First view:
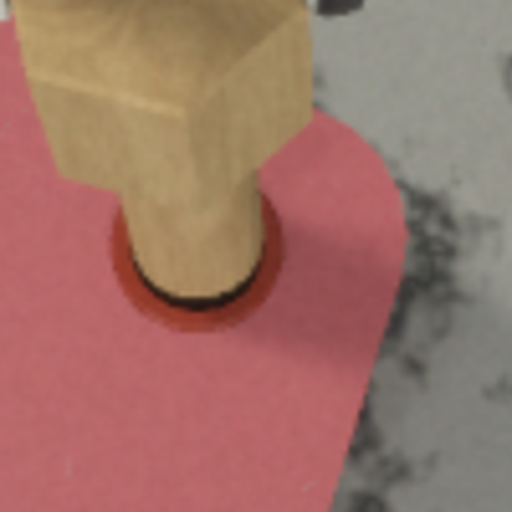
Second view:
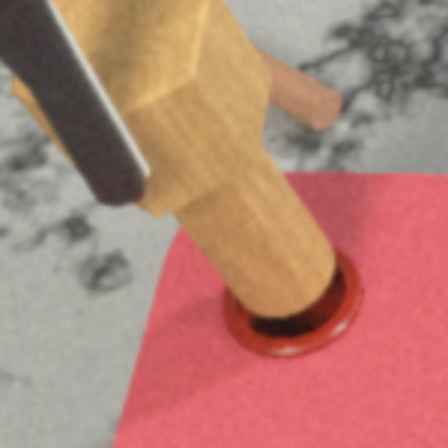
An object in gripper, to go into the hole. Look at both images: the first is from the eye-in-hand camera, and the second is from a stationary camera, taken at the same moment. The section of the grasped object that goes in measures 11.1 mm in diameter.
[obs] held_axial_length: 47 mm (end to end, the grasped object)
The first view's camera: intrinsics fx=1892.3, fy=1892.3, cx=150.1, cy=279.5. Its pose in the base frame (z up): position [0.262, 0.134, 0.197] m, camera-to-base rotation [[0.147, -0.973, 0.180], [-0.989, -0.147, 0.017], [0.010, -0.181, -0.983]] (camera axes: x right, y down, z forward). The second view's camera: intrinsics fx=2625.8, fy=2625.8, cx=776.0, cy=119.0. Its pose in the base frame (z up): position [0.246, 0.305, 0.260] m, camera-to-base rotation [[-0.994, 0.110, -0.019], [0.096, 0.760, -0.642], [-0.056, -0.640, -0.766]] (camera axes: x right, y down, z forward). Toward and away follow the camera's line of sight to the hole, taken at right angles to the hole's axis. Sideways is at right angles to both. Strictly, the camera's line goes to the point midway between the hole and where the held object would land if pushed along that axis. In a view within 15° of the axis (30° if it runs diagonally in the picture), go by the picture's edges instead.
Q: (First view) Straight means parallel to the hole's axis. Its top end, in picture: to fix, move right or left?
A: right
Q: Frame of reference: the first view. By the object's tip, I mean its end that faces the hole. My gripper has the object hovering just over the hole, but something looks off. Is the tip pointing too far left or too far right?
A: Too far right.
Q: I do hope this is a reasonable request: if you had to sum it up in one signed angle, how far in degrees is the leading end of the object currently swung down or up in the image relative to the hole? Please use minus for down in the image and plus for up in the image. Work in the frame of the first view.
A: -9.6°
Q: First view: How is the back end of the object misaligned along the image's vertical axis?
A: Tilted up
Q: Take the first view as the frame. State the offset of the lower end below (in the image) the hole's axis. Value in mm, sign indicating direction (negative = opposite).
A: 0.3
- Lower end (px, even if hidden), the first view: (198, 241)
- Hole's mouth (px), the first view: (197, 244)
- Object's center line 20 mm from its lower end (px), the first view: (181, 146)
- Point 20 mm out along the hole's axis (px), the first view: (206, 193)
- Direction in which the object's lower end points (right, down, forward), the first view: [0.09, 0.34, 0.94]
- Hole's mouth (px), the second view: (291, 293)
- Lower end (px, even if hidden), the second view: (288, 275)
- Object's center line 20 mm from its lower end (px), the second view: (218, 181)
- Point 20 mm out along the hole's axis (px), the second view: (252, 177)
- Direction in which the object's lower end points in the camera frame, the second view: [0.19, 0.52, 0.83]
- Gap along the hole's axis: 3.1 mm
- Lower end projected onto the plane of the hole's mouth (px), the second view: (294, 293)
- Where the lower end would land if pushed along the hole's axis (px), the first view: (197, 248)
